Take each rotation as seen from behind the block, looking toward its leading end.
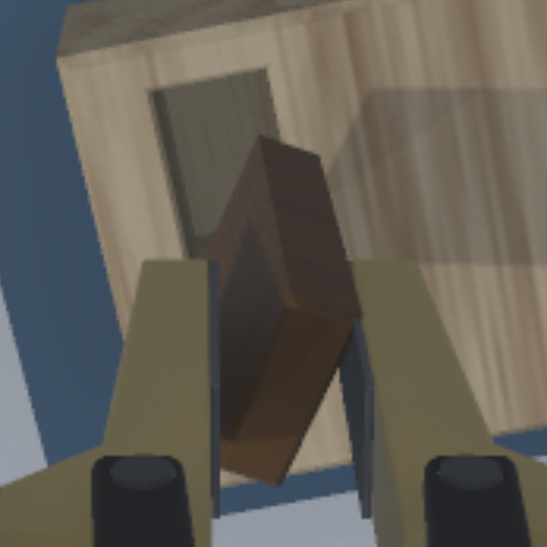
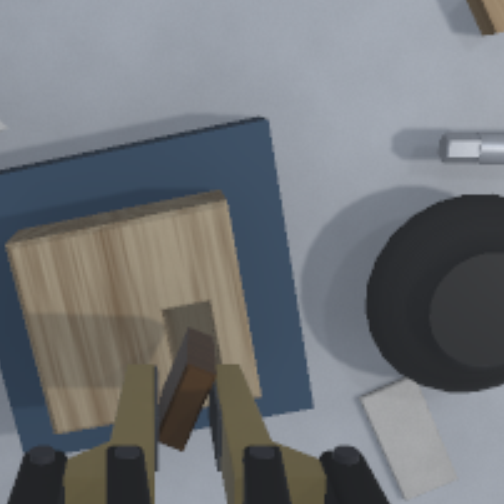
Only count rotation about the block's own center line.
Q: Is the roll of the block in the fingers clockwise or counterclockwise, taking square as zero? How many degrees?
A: clockwise, 22 degrees
